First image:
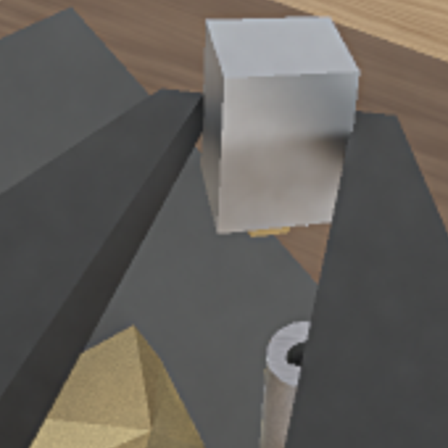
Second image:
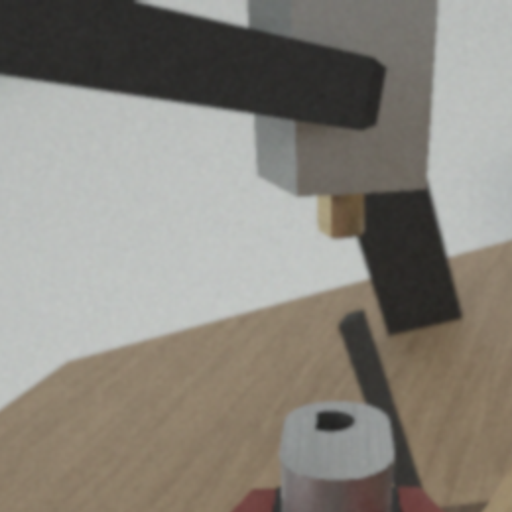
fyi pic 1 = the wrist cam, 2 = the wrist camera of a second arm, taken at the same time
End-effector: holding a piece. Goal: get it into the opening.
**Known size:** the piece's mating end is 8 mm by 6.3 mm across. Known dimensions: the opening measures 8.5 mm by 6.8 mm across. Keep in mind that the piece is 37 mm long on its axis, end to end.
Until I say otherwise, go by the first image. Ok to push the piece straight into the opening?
No. Roll the piece 20.2 degrees clockwise, as seen from its tail end. Move the piece 9.5 mm right and 2.1 mm to the near side. Then slide it straight in.
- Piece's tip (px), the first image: (267, 227)
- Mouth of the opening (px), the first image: (308, 357)
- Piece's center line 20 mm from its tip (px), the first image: (274, 132)
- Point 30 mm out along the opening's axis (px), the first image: (321, 229)
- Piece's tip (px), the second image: (337, 233)
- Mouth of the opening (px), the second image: (330, 420)
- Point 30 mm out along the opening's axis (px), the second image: (329, 234)
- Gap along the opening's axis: 28.2 mm
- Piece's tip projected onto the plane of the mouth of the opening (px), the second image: (337, 397)
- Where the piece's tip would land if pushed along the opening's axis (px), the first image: (258, 346)
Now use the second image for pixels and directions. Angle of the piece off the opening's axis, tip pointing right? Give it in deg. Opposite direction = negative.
0.0
